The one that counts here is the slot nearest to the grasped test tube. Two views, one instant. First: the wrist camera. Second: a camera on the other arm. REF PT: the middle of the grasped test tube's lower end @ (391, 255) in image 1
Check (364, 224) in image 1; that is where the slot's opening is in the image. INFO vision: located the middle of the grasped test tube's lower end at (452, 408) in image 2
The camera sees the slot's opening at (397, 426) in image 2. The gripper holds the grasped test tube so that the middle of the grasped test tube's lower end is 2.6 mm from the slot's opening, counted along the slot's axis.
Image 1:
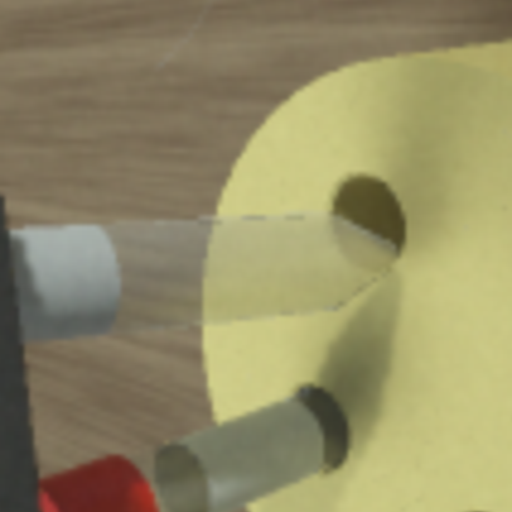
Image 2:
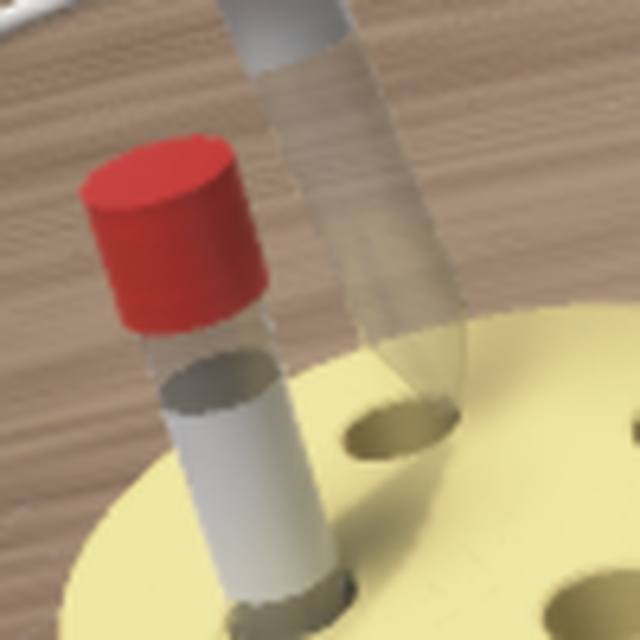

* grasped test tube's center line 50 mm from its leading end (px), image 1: (64, 282)
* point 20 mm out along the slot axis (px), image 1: (266, 252)
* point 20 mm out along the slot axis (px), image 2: (357, 277)
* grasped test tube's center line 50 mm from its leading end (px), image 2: (287, 17)
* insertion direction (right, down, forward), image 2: [0.20, 0.77, 0.60]
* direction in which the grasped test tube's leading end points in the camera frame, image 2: [0.35, 0.80, 0.48]
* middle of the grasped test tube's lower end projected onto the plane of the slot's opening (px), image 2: (457, 427)
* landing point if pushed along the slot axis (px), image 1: (403, 251)
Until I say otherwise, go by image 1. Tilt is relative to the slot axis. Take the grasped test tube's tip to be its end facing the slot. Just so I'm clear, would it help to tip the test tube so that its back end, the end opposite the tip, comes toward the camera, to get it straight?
Yes
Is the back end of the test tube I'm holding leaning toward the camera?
No.
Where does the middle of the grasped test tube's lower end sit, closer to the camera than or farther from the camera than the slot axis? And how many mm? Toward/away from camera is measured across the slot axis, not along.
closer, 6 mm
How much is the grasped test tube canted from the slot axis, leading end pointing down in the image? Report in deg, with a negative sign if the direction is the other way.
9
